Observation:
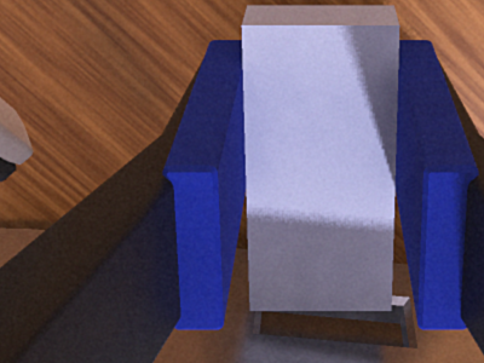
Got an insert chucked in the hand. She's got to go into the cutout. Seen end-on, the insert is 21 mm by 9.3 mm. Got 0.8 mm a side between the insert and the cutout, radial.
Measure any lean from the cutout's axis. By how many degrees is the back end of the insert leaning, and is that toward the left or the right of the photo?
6°, toward the left.
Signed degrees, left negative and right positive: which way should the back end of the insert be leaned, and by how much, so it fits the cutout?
+6°
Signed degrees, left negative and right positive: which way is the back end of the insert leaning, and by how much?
-6°
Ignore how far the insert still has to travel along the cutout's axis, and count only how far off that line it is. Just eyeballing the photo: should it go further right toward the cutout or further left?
It should go further right.
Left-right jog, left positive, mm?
-2.6 mm
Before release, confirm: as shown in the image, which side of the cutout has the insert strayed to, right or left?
Left
